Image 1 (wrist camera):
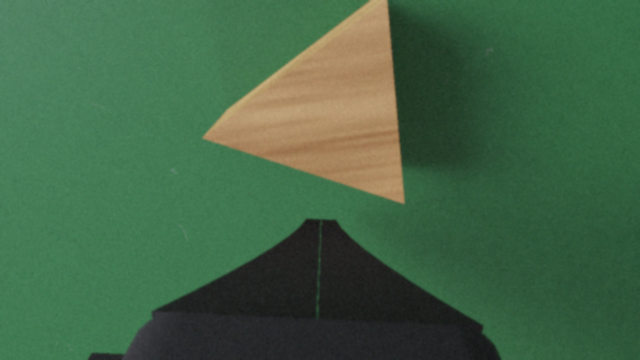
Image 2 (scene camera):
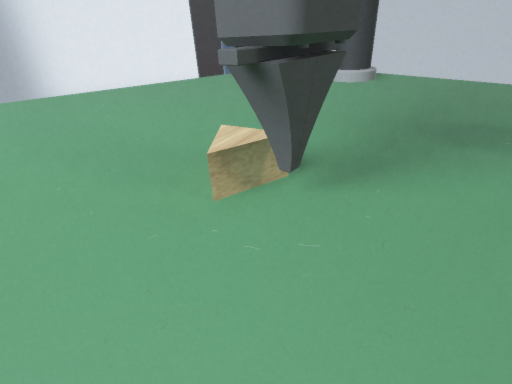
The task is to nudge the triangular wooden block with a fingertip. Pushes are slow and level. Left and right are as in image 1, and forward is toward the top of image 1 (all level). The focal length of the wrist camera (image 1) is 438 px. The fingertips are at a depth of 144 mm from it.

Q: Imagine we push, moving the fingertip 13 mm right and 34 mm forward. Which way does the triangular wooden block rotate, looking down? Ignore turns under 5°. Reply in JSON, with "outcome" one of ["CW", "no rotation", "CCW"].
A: {"outcome": "CCW"}

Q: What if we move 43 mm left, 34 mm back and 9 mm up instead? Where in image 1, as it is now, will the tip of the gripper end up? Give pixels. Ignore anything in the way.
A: [195, 327]

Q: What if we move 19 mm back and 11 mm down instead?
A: [321, 258]
